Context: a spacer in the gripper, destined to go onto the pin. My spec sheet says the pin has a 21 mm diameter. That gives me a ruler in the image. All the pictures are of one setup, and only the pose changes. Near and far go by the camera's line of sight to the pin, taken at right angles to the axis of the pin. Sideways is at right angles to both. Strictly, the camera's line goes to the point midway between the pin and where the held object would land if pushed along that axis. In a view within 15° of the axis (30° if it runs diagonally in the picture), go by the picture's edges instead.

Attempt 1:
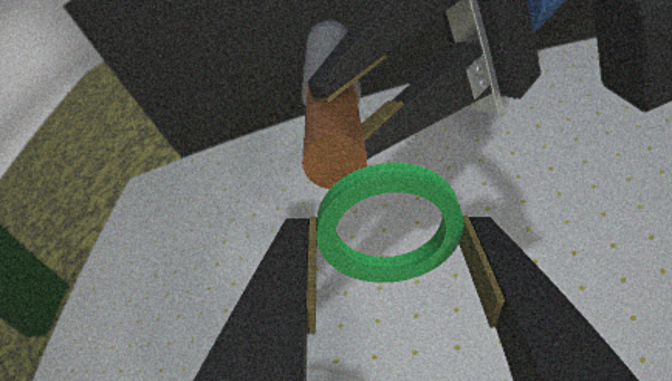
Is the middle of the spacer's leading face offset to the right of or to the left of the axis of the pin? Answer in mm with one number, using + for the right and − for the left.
14.0

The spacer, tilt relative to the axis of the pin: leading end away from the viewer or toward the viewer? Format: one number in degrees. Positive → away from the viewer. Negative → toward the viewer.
-5
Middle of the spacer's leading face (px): (388, 220)
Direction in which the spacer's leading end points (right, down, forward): [-0.01, -0.71, 0.71]

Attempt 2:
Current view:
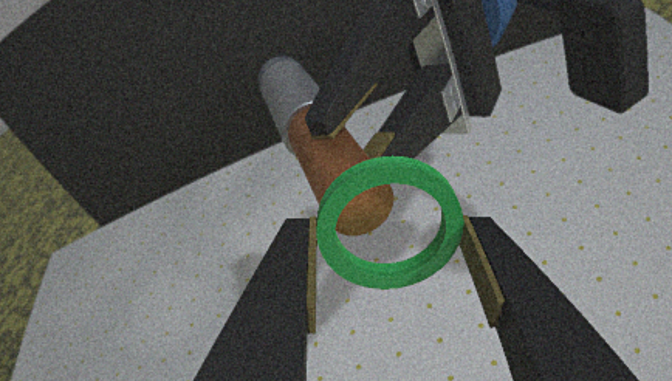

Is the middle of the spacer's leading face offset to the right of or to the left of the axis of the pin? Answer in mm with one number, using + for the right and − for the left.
4.6

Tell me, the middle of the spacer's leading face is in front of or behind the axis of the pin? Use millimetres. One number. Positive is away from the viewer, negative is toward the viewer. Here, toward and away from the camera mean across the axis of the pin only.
2.7
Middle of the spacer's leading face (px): (388, 220)
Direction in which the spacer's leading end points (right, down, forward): [-0.01, -0.57, 0.82]

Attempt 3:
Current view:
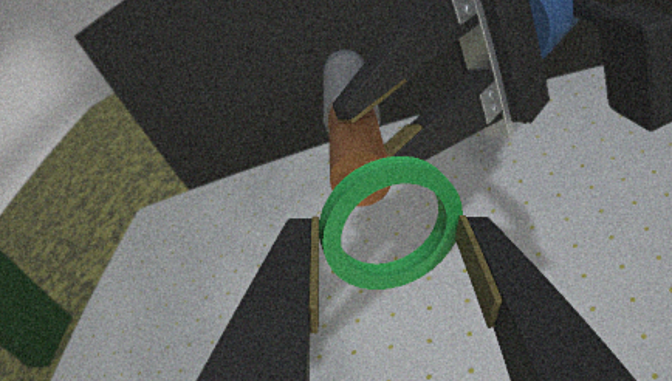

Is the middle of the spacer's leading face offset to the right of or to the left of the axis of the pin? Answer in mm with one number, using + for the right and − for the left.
6.0

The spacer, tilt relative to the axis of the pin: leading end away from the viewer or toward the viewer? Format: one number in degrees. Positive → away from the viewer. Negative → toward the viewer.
-3

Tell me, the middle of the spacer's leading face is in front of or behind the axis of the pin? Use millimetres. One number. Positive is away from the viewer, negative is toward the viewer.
-4.1
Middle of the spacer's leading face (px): (388, 220)
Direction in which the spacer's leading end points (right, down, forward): [-0.22, -0.56, 0.80]

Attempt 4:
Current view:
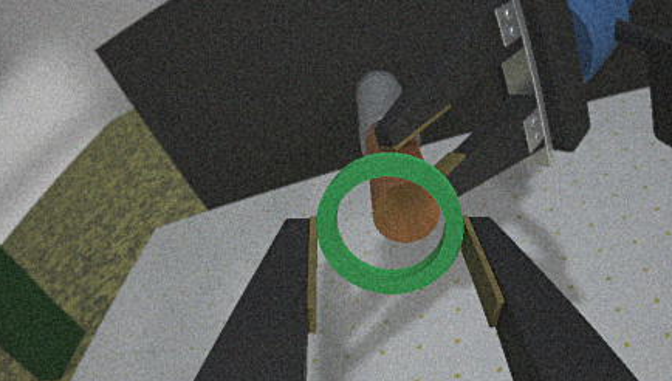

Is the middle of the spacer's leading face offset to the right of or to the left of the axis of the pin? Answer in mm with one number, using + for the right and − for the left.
-5.0

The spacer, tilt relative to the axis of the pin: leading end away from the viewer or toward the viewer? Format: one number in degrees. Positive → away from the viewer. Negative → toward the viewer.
9

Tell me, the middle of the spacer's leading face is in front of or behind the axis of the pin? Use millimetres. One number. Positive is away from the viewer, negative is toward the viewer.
-7.3
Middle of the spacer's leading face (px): (390, 221)
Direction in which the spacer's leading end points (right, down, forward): [0.19, -0.41, 0.89]

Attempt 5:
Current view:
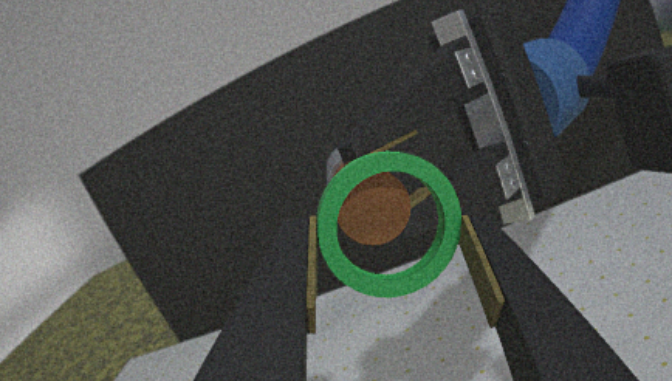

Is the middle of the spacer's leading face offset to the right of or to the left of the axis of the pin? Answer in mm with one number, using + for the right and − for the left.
3.7

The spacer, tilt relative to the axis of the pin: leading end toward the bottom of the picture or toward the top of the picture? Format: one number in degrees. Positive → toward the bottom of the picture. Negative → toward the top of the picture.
0

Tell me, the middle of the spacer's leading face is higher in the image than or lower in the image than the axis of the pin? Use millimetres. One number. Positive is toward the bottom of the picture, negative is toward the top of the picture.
3.7
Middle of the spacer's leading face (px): (387, 222)
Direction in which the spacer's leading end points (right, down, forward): [-0.10, -0.22, 0.97]

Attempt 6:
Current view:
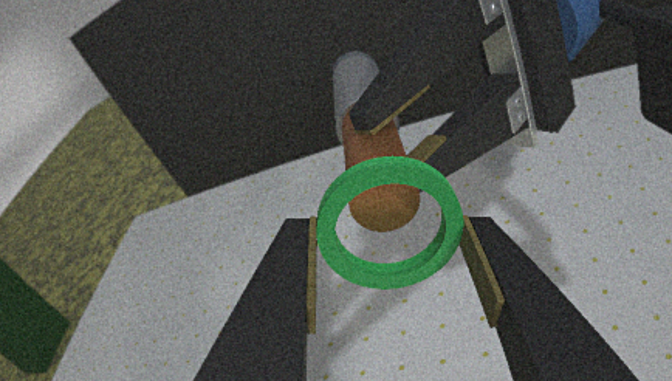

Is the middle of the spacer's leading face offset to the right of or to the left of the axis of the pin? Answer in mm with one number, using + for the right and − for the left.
0.0

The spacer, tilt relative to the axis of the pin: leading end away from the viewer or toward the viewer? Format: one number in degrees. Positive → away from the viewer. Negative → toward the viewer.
0

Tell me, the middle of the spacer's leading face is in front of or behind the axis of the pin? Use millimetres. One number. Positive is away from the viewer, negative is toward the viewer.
0.0
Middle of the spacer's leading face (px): (388, 220)
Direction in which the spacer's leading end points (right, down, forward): [-0.01, -0.57, 0.82]

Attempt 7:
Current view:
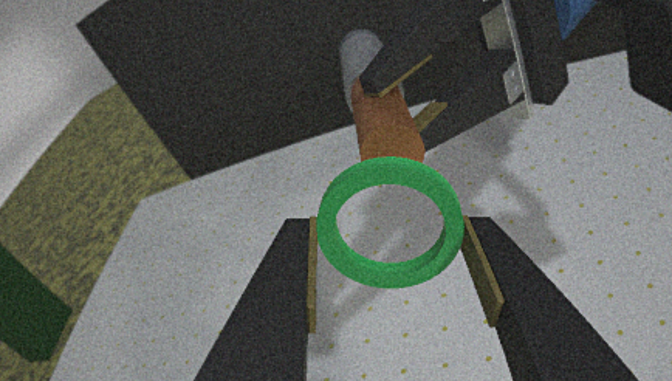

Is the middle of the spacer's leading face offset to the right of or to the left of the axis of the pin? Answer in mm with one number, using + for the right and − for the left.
-5.4

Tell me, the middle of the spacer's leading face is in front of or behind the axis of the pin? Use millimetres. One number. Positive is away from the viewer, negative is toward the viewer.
4.0
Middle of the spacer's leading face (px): (390, 220)
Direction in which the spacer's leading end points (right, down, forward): [0.12, -0.58, 0.80]
